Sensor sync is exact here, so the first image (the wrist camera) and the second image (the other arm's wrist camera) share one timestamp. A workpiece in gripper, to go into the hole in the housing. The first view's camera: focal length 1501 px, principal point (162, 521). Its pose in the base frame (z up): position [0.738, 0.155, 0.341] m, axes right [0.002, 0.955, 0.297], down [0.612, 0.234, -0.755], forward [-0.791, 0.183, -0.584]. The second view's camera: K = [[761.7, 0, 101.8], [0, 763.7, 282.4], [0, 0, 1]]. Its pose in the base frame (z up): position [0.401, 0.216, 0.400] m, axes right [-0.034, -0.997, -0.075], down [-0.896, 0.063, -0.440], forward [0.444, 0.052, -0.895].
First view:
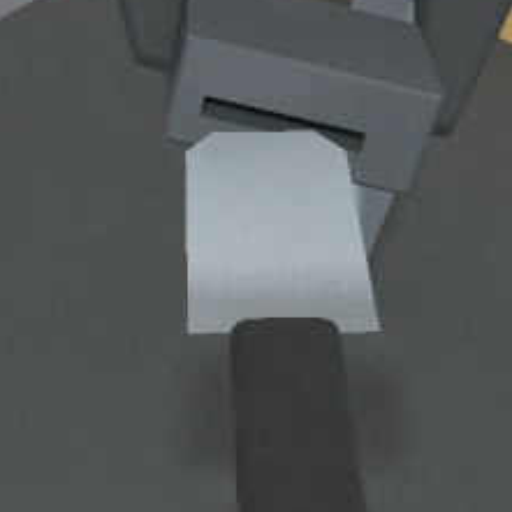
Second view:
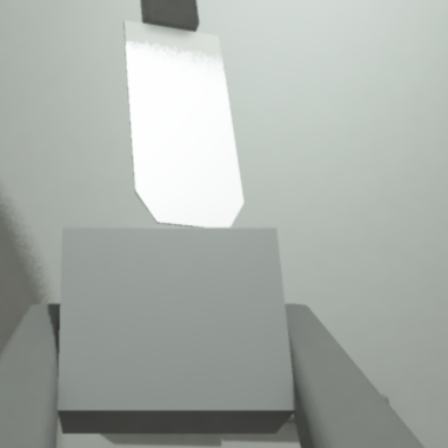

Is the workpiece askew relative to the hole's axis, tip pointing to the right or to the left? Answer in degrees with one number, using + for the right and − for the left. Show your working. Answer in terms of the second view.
Tip at (193, 226)
50 mm back along its center line: (175, 67)
If it were straight, that would be at (183, 57)
The difference has a component of 8.4 px to the left
At about 3.83 px/mm, that's 8.4 / 3.83 = 2.2 mm
Its tail end leans asin(2.2 / 50) = 3° that way, so its tip points to the right
Final answer: 3

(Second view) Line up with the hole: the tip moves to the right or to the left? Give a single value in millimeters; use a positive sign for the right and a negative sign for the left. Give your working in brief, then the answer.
Tip at (193, 226), hole at (177, 249)
Gap along the axis ≈ 6.1 mm
Pushed straight in, it lands at (194, 249)
Its miss has a component of 16.5 px to the right
Scale that way ≈ 4.38 px/mm
Offset = 16.5 / 4.38 = 3.8 mm
Final answer: -3.8

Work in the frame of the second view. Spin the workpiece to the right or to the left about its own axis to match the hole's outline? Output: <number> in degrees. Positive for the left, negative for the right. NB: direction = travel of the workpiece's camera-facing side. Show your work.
Across its tip, its midline runs from (157, 222) to (227, 229)
Matched to the hole, that would run from (156, 227) to (229, 225)
So it's rolled about 14° to the right
Final answer: 14

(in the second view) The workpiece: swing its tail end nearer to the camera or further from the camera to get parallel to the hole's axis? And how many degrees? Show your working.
Tip at (193, 226)
50 mm back along its center line: (175, 67)
If it were straight, that would be at (183, 57)
The difference has a component of 8.8 px further from the camera
At about 2.57 px/mm, that's 8.8 / 2.57 = 3.4 mm
Its tail end leans asin(3.4 / 50) = 4° that way, so its tip points nearer to the camera
Final answer: Nearer, 4 deg

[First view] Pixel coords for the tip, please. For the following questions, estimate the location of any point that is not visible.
(263, 133)

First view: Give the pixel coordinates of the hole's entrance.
(283, 124)

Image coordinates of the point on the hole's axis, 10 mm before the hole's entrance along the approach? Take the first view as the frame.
(285, 146)

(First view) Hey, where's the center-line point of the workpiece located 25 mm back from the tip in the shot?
(270, 202)

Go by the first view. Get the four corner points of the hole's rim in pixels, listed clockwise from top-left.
(204, 95), (366, 133), (360, 153), (199, 115)

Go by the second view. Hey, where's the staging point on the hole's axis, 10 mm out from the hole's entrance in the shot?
(176, 211)

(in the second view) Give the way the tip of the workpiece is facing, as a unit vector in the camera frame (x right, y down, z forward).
[0.04, 0.88, -0.48]

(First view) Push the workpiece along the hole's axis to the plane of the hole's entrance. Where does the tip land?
(262, 120)

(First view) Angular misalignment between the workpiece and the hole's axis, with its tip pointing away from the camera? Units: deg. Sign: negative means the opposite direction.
-5
